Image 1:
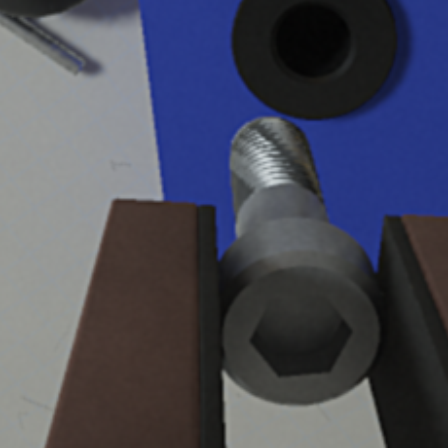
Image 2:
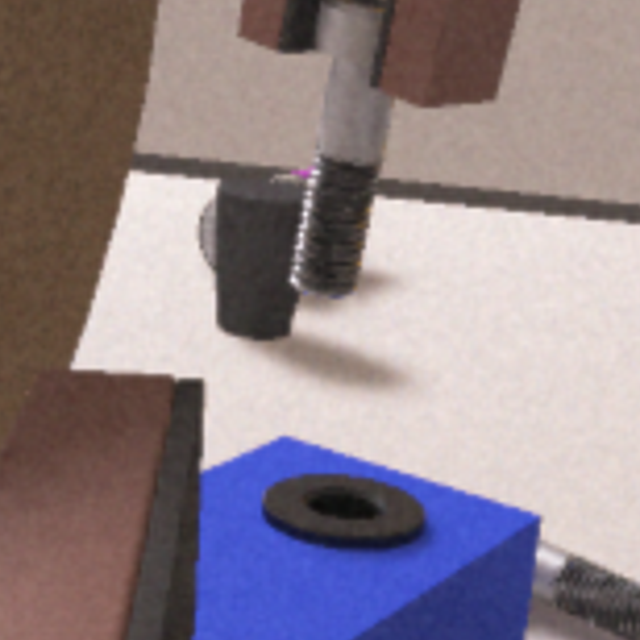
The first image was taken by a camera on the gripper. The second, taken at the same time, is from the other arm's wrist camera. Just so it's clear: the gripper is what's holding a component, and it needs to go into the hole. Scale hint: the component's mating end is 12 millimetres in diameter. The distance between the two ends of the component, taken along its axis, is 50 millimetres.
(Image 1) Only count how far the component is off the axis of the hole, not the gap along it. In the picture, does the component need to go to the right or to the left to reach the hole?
It needs to go to the right.
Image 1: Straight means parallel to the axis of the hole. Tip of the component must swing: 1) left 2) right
2
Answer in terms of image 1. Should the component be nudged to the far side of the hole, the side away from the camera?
No
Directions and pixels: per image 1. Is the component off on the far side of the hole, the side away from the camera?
Yes
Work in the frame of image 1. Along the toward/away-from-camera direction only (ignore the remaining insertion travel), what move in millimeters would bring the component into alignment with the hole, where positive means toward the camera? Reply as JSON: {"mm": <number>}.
{"mm": 6}
